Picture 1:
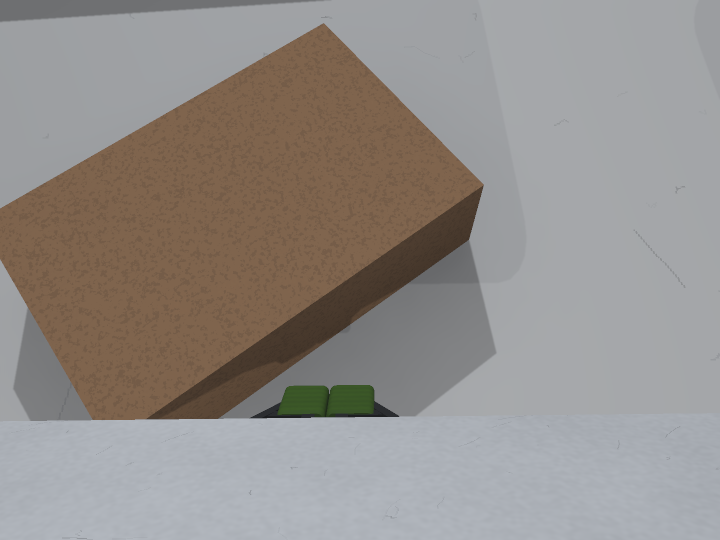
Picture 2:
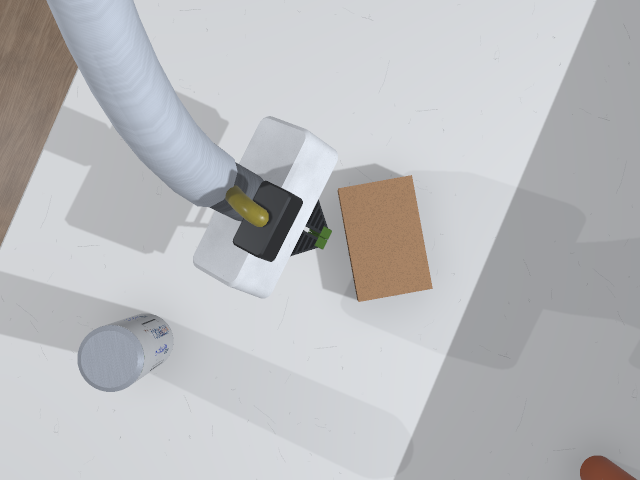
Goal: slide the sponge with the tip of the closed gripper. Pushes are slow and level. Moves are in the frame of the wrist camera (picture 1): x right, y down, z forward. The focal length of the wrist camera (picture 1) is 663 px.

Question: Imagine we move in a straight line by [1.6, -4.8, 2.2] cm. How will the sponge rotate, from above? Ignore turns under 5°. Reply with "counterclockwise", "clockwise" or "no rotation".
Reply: counterclockwise
